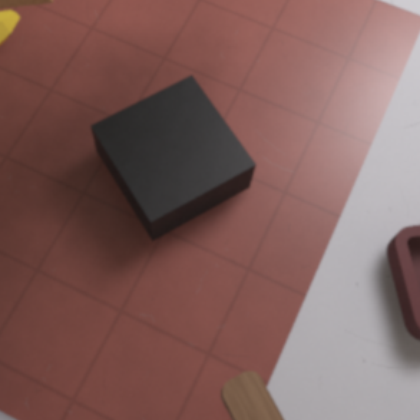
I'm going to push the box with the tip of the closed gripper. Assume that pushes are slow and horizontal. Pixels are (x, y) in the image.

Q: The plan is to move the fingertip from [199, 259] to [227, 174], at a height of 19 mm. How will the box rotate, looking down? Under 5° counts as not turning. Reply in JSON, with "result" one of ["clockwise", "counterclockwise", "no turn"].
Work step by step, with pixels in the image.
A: In the image, it goes mostly up.
The center of mass is at [172, 157].
The push's line passes right of the center of mass.
Pushing up, right of the center of mass, turns it counterclockwise.
Answer: {"result": "counterclockwise"}
